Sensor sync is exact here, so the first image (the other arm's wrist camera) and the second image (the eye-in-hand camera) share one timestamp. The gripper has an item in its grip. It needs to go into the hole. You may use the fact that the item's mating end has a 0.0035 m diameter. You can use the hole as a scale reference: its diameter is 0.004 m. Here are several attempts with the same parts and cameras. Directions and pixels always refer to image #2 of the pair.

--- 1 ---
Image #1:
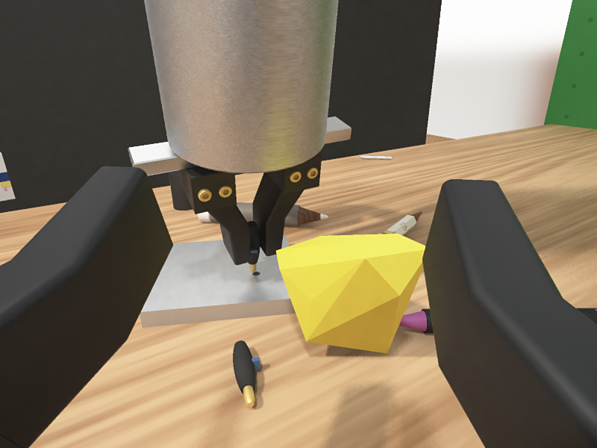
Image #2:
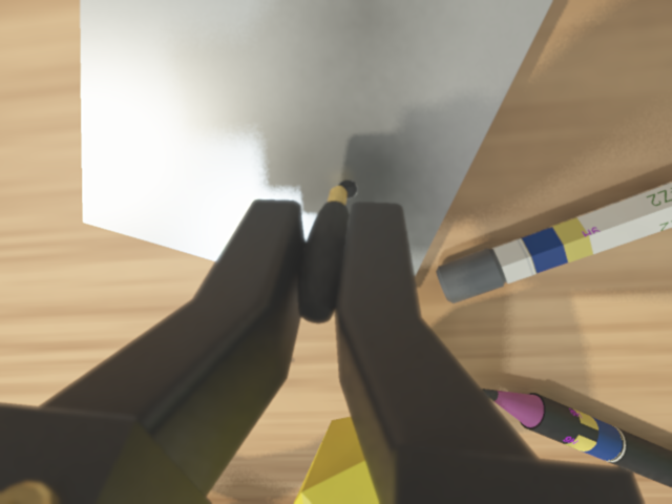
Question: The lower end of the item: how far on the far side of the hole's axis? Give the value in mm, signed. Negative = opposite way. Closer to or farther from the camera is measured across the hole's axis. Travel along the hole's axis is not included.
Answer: 0

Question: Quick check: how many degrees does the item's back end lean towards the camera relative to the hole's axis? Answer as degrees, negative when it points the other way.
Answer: -14

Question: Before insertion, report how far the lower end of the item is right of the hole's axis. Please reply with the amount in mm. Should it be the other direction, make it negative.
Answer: -2
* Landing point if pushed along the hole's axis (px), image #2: (339, 187)

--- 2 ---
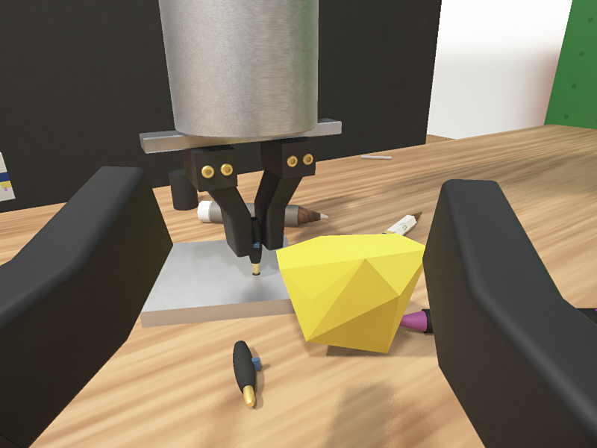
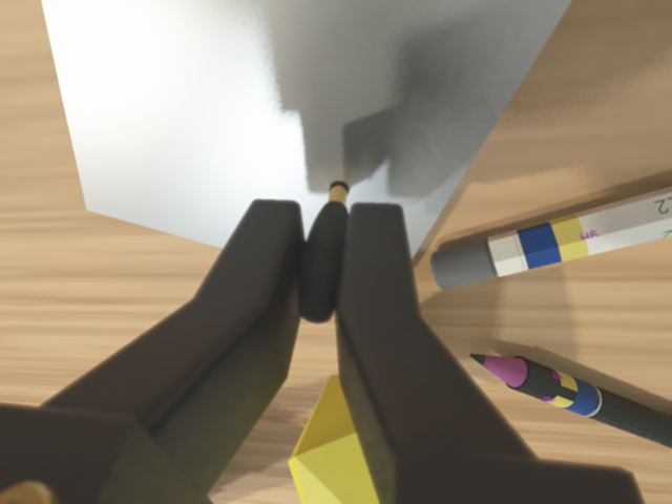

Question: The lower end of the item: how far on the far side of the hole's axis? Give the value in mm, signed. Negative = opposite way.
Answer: 0

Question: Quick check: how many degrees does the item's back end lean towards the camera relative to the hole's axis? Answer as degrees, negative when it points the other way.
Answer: 0

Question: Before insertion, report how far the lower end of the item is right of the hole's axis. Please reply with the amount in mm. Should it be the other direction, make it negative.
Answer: 0
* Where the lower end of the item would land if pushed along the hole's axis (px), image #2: (339, 189)
